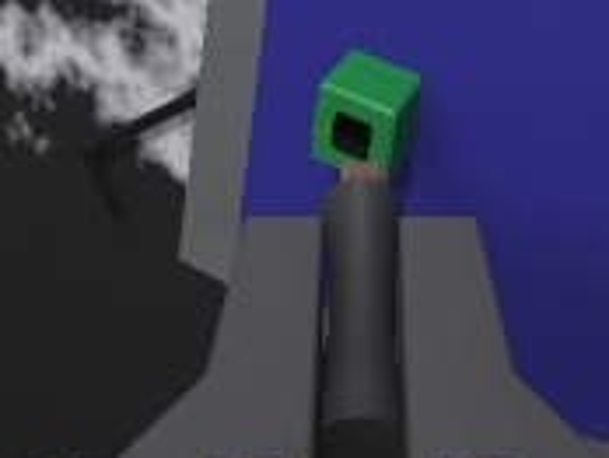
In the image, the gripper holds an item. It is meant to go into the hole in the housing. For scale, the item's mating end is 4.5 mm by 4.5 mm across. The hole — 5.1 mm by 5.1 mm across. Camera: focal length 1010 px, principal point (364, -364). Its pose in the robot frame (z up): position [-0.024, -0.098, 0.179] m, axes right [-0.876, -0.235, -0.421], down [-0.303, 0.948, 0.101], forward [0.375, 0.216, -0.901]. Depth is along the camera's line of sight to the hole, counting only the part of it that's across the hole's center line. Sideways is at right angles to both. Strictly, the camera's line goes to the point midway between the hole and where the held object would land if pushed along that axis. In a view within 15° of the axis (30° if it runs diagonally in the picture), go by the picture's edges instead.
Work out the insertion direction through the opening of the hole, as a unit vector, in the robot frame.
[0.00, 0.00, -1.00]
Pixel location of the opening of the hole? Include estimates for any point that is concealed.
(351, 136)
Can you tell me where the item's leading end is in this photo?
(361, 175)
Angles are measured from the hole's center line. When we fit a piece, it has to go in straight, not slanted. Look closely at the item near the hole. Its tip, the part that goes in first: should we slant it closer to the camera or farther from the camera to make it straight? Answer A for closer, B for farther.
B
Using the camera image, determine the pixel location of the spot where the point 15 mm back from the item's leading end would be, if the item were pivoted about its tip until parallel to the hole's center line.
(298, 261)
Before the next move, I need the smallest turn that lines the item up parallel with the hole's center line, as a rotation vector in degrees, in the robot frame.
[12, 28, 0]
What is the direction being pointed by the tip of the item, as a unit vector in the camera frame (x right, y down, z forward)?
[0.00, -0.42, 0.91]
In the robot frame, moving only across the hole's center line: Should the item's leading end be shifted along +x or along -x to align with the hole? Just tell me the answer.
+x
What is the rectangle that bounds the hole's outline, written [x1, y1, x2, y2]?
[329, 109, 373, 163]
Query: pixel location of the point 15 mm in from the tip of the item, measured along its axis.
(361, 309)
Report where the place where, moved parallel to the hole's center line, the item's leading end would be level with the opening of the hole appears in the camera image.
(378, 151)
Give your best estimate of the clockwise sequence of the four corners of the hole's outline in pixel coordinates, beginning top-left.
(335, 109), (373, 125), (367, 163), (329, 147)
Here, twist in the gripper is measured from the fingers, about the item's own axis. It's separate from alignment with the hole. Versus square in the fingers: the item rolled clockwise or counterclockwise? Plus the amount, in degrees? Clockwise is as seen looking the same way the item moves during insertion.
0°
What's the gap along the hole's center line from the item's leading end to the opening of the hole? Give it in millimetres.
4.7 mm
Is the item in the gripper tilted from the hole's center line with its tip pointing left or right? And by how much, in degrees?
30° left
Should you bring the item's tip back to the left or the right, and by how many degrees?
The right, 30°
